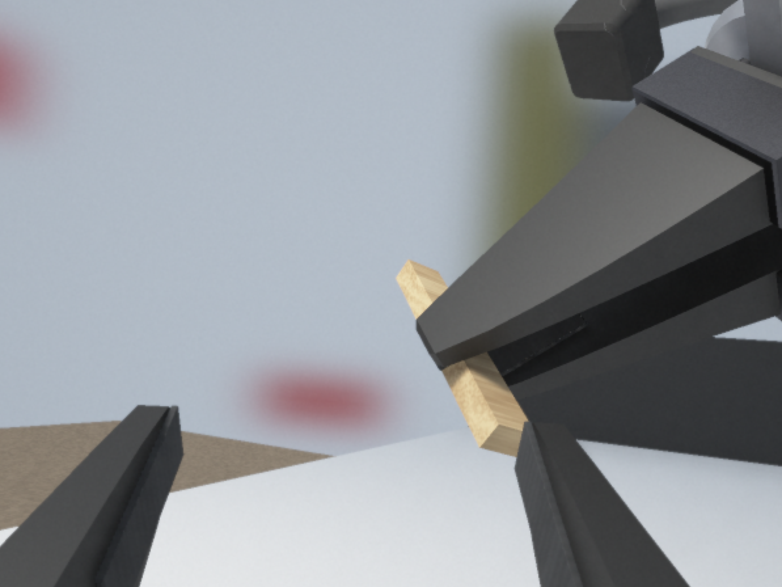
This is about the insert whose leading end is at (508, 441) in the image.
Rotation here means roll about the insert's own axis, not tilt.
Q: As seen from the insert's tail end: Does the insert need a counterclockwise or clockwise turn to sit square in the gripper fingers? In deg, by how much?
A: 30° counterclockwise
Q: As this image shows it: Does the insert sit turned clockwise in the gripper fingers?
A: no
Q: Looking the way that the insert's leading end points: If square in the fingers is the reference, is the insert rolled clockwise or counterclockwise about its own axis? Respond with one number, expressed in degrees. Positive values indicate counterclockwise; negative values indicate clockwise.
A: -30
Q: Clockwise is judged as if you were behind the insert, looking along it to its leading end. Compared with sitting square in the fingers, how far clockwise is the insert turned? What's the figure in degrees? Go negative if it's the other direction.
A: +30
